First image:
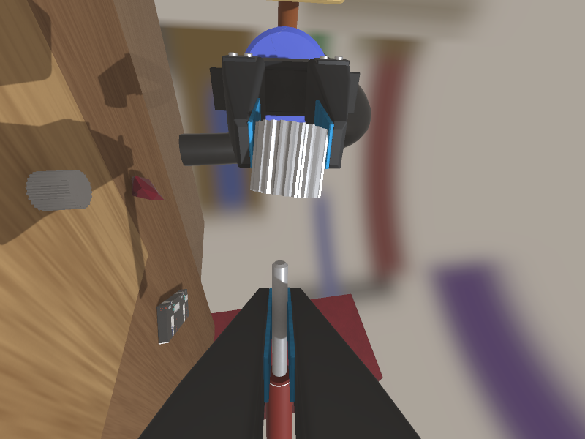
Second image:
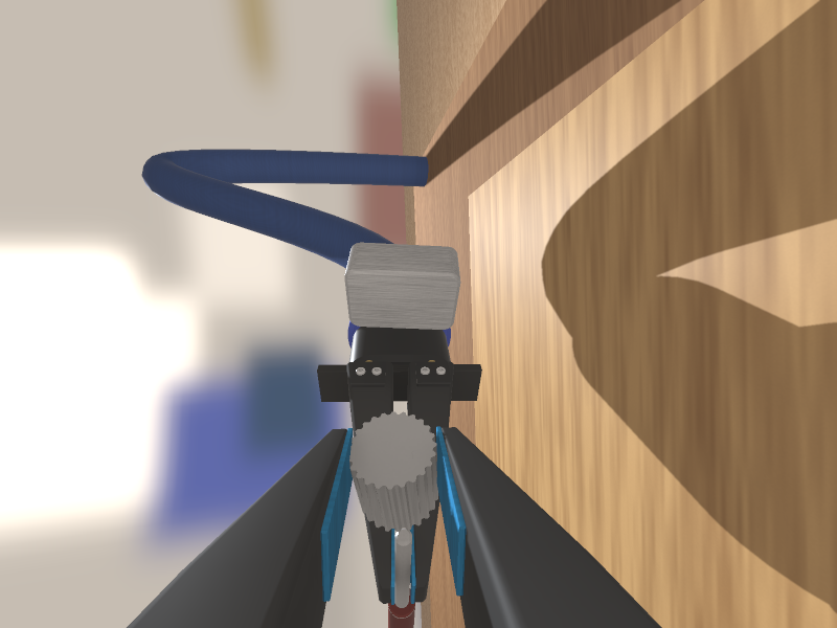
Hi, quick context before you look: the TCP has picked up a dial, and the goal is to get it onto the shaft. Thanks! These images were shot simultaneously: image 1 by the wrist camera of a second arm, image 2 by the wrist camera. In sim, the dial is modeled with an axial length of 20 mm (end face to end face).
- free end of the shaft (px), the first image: (279, 262)
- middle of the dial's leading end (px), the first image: (285, 193)
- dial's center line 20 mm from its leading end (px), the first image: (292, 128)
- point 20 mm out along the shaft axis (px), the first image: (280, 205)
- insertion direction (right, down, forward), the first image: [-0.02, 0.97, 0.24]
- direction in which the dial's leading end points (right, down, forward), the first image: [-0.11, 0.98, 0.18]
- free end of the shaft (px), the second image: (403, 535)
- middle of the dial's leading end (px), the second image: (399, 490)
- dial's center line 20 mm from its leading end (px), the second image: (392, 446)
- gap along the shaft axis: 23.9 mm
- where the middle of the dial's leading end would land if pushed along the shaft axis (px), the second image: (398, 536)
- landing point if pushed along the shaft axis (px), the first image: (284, 262)
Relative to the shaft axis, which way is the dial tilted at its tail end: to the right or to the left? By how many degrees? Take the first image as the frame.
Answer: right, 6 degrees
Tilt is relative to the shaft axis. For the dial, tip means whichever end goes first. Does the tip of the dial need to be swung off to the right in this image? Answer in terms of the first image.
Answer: Yes.
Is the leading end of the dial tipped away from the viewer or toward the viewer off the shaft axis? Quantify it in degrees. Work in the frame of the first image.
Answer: toward, 3 degrees
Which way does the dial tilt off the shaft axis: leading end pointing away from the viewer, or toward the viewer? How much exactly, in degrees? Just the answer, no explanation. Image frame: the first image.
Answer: toward, 3 degrees
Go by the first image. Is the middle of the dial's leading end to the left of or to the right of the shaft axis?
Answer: right
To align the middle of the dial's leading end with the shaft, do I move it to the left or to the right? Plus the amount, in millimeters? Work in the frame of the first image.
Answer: left, 1.7 mm
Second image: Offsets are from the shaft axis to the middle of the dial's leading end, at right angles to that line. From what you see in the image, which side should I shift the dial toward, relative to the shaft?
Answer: The right
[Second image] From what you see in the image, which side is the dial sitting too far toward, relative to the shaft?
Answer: The left
